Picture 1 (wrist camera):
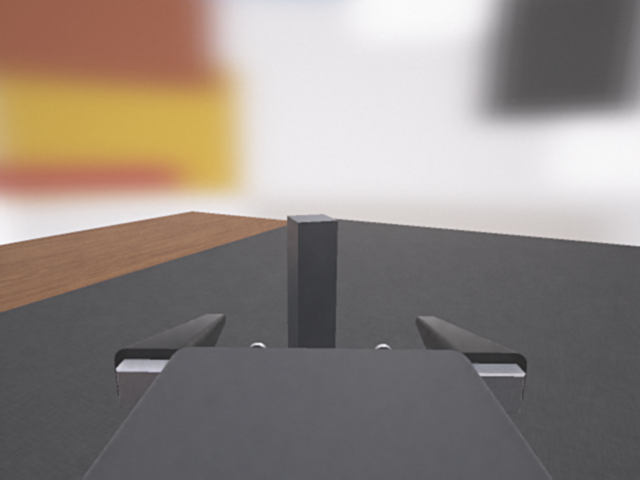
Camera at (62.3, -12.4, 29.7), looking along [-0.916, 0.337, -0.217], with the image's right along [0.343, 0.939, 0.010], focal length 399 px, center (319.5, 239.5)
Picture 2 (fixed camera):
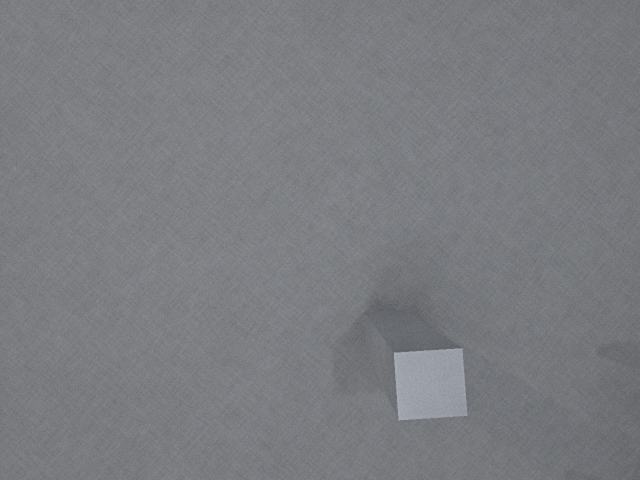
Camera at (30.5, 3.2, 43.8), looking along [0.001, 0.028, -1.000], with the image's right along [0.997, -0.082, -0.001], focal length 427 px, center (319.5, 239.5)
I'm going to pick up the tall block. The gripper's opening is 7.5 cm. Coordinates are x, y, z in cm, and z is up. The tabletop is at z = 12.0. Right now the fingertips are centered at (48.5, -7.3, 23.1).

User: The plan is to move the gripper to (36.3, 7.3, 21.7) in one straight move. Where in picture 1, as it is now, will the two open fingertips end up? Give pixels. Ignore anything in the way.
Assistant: (391, 252) and (485, 253)

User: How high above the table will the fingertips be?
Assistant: 9.7 cm

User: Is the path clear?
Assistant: Yes
